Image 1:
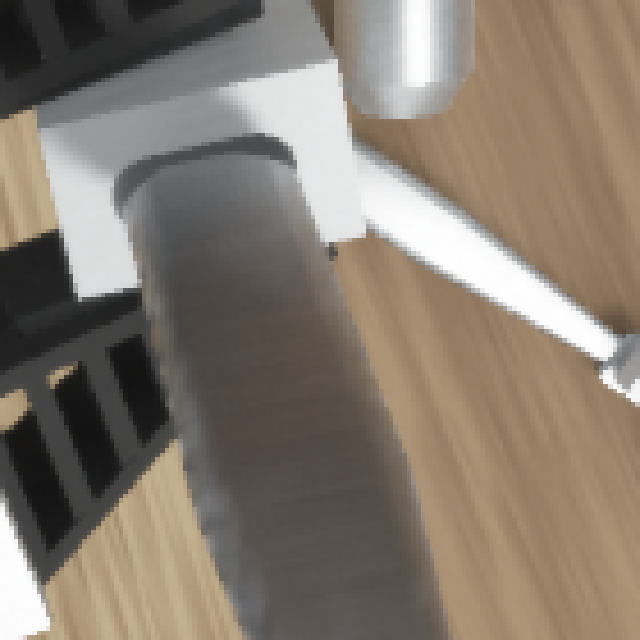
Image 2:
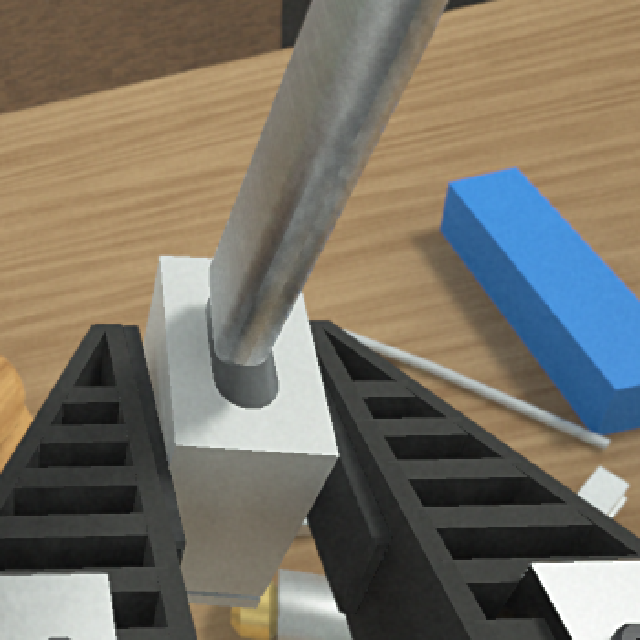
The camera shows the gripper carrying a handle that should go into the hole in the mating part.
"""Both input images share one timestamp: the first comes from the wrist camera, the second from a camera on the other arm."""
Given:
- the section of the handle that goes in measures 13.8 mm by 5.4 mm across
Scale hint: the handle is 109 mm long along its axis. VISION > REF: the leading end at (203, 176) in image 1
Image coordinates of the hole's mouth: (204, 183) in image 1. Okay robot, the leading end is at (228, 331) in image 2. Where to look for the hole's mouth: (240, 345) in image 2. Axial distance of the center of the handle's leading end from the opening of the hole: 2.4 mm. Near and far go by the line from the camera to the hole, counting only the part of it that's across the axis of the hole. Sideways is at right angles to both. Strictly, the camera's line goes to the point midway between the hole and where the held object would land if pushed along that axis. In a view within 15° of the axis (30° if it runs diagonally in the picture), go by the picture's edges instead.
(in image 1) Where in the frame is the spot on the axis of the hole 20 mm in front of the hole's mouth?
(237, 297)
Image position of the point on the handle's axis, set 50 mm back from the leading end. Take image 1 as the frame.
(331, 583)
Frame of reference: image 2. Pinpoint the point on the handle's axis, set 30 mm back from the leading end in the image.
(324, 113)
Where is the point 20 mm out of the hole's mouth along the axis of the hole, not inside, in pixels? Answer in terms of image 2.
(281, 219)
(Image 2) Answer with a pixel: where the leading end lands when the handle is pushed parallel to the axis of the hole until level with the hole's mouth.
(224, 344)
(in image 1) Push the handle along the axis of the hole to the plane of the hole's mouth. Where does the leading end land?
(200, 164)
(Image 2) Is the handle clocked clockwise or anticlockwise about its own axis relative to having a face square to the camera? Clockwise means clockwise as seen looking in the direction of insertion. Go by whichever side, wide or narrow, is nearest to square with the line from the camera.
anticlockwise
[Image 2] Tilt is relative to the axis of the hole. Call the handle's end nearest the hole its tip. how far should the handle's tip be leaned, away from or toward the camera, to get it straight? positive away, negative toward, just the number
+3°
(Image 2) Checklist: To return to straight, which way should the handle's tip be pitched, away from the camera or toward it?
The tip should be pitched 3° away from the camera.
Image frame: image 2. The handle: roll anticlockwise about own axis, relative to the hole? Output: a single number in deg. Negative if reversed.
-2
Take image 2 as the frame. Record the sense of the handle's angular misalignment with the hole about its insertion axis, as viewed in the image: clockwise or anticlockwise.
clockwise
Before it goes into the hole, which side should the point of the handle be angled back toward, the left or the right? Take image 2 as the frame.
It should be angled back toward the right.
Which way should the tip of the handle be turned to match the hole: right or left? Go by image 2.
Right
